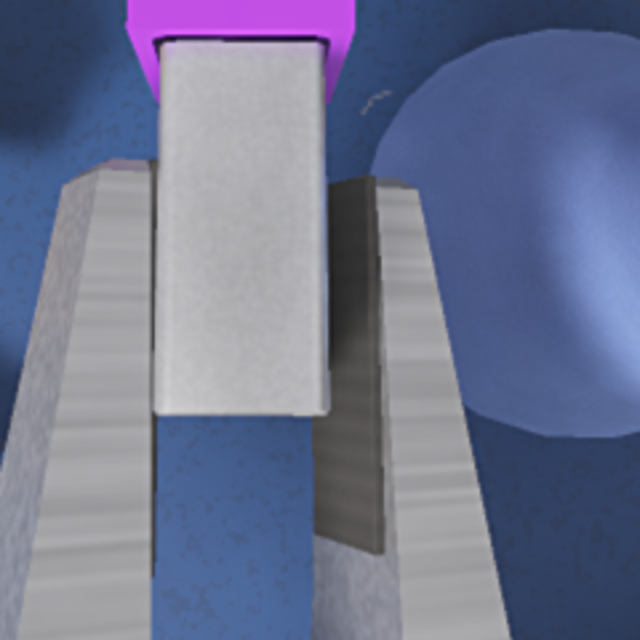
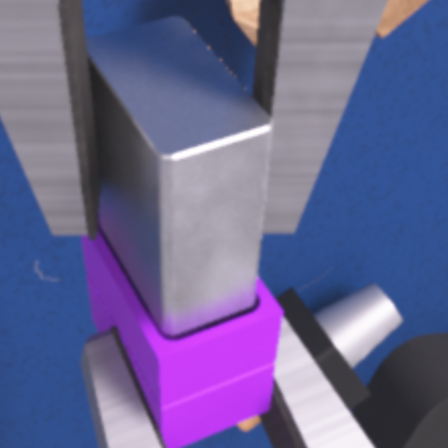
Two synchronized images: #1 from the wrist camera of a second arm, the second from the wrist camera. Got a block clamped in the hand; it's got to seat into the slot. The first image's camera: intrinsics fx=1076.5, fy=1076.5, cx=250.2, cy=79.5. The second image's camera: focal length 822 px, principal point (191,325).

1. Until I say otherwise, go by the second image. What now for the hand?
It's lined up and straight, so push it straight in.

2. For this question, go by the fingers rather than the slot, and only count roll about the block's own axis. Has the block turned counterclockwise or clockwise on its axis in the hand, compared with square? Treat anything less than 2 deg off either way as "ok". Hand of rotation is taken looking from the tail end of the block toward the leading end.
counterclockwise

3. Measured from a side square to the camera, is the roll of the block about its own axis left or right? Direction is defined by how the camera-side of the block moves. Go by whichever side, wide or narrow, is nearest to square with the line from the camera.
right

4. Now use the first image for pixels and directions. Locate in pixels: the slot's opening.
(242,71)

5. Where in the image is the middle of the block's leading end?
(243,73)

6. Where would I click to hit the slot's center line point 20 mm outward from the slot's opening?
(241,258)

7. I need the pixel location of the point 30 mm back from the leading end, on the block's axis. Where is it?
(242,359)

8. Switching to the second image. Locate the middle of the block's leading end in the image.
(174,261)

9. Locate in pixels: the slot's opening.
(175,262)

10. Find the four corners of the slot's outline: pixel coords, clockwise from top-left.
(92,220), (184,190), (267,307), (165,346)

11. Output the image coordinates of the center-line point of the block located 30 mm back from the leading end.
(172,107)

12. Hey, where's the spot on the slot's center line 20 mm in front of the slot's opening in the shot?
(174,167)

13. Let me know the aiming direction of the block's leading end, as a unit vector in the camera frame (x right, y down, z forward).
[-0.01, 0.62, 0.78]

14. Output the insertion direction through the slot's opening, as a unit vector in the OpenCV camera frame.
[0.00, 0.62, 0.78]

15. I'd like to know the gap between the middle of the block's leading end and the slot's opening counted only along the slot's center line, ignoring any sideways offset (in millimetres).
0.2 mm

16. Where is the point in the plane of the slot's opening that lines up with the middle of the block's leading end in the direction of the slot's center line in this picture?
(174,261)

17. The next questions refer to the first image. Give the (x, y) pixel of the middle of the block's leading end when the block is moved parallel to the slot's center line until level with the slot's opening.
(243,71)
